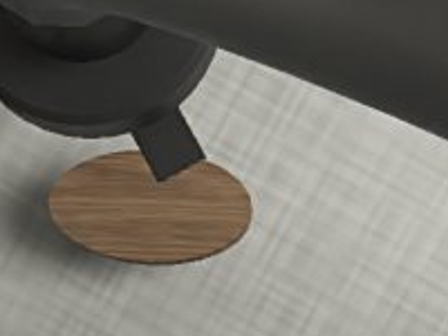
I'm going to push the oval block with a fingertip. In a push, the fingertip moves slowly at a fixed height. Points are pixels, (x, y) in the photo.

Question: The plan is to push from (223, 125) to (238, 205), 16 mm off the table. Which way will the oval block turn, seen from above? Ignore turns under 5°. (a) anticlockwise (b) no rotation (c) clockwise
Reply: c
